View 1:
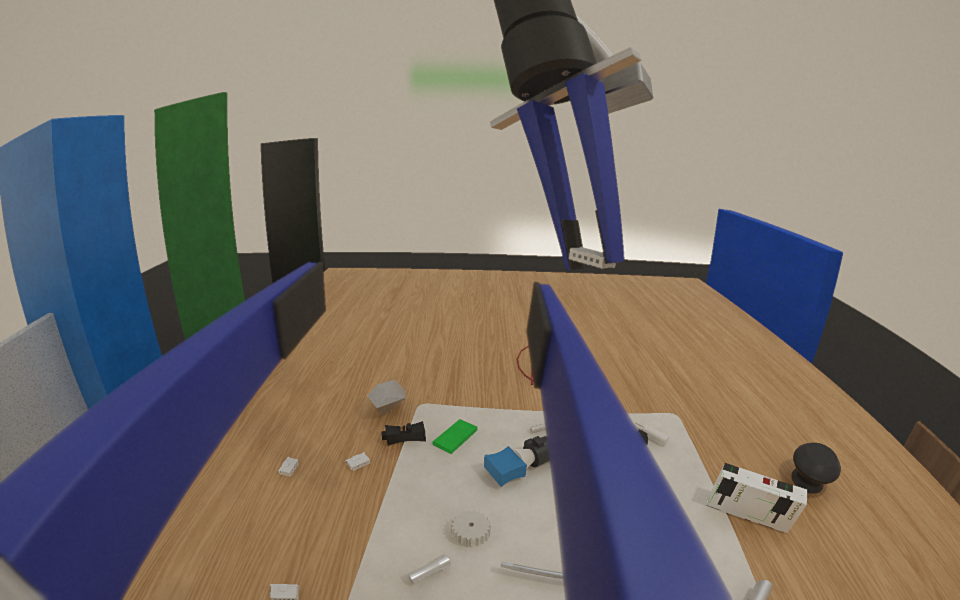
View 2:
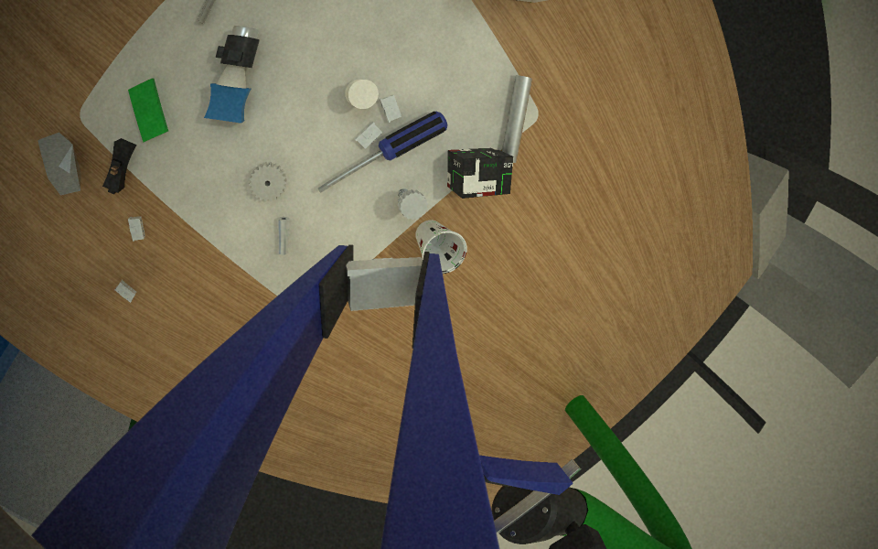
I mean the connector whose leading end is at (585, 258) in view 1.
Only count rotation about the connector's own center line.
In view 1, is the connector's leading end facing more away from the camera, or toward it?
Toward
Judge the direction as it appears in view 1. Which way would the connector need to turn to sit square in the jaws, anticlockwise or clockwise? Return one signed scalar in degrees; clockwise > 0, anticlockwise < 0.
-22.6
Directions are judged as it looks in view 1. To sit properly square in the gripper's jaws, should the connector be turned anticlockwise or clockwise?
Anticlockwise
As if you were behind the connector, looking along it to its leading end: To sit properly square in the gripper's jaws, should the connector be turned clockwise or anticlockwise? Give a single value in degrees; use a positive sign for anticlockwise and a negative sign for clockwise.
-22.6
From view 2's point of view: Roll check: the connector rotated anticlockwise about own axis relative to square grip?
Yes
